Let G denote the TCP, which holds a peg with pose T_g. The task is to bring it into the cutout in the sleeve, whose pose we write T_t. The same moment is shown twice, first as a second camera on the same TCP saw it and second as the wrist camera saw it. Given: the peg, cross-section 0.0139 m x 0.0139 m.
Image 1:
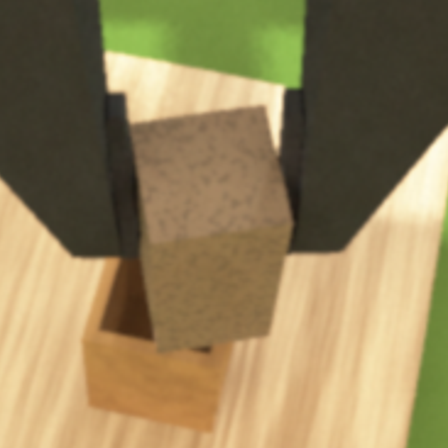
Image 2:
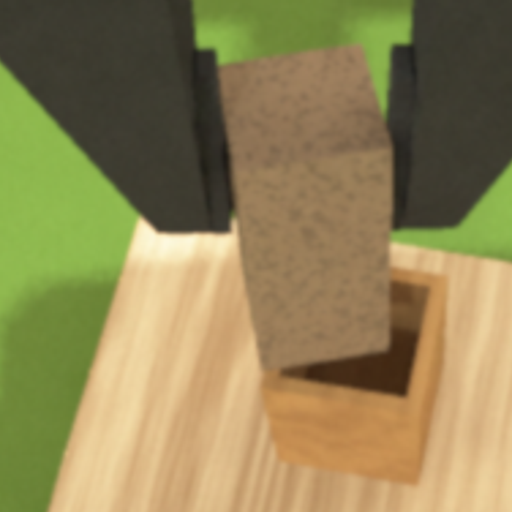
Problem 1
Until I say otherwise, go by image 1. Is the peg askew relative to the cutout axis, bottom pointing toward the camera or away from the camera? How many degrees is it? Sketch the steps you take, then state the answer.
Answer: If it were straight, the peg would be seen about 29° from end-on
It's seen about 22° from end-on
Its top leans 29 - 22 = 7° toward the camera, so its bottom points away from the camera
Answer: Away, 7°
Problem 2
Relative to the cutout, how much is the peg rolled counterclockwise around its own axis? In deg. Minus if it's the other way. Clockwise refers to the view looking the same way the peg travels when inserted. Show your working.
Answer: Across its bottom, its midline runs from (148, 302) to (259, 285)
Matched to the cutout, that would run from (149, 281) to (258, 305)
So it's rolled about 23° counterclockwise
Answer: +23
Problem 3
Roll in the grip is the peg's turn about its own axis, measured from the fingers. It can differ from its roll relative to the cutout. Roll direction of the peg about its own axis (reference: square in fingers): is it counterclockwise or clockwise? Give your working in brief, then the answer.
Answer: Across its bottom, its midline runs from (148, 302) to (259, 285)
Square in the fingers, that would run from (147, 294) to (260, 292)
So it's rolled about 9° counterclockwise
Answer: Counterclockwise
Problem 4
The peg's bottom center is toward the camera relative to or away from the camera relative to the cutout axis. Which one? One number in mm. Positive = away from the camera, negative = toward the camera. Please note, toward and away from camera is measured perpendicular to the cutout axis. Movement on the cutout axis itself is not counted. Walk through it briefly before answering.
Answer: Image 1: bottom at (204, 293), cutout at (167, 293)
Image 2: bottom at (313, 309), cutout at (355, 330)
Let g be the gap along the axis, d the offset away from image 1's camera, and s the offset to the right in image 1
s ≈ 4.6 mm
In image 1 it looks 0.2 mm out along the axis: 0.48 g + 0.87 d - 0.03 s = 0.2
In image 2 it looks 2.7 mm out along the axis: 0.47 g - 0.88 d + 0.09 s = 2.7
Solving: g = 2.8 mm, d = -1.1 mm
Answer: -1.1
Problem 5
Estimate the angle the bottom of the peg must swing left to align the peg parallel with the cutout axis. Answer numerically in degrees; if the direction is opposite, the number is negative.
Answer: +1
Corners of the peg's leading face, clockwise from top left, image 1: (139, 252), (248, 235), (269, 336), (157, 353)
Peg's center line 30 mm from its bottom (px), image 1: (209, 180)
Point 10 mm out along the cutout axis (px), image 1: (168, 253)
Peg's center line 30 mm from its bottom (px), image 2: (301, 119)
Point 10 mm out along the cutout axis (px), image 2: (352, 285)
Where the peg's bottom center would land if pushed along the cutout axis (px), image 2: (315, 320)
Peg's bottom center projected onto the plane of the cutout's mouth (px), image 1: (203, 303)
